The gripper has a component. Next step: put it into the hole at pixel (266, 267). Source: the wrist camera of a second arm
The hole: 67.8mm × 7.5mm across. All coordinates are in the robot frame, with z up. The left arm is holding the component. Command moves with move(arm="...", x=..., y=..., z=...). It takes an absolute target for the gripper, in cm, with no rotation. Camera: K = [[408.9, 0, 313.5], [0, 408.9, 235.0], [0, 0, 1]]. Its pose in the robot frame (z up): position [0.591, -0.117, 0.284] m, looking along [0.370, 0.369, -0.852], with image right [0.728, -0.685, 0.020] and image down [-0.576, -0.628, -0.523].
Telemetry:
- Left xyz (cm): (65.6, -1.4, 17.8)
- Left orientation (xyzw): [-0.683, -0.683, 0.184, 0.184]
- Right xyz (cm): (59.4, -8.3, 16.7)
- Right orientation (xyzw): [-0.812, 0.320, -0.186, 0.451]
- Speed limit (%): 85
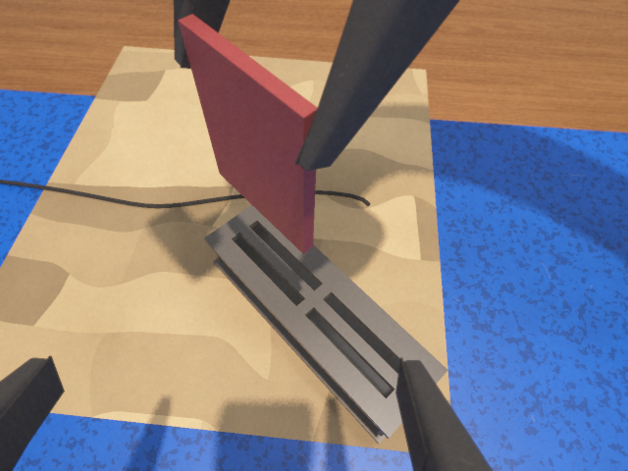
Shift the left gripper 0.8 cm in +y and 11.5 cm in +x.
move(arm="left", x=77.1, y=-0.6, z=17.8)
